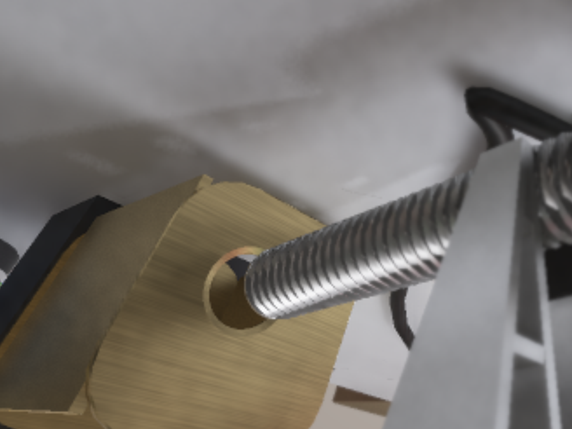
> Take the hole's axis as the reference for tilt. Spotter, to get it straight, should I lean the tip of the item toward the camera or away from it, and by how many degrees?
Toward the camera, 2°
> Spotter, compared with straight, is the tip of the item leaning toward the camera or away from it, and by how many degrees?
Away from the camera, 2°
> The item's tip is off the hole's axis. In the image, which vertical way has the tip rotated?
Down
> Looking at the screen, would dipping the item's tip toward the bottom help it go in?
No
